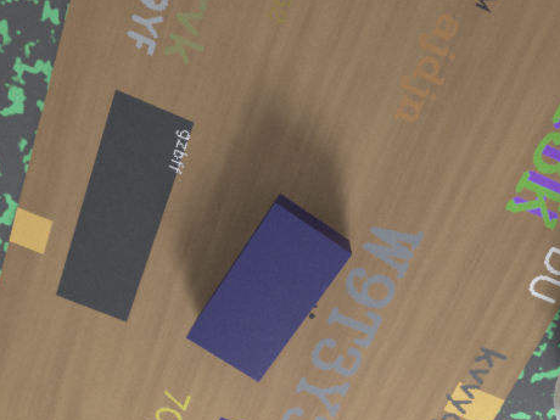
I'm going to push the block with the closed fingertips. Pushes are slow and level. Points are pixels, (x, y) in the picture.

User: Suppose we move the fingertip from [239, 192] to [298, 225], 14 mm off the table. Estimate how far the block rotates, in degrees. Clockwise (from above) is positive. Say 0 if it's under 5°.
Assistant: 26

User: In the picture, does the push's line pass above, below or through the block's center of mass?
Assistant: Above it

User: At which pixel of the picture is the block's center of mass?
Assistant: [269, 288]
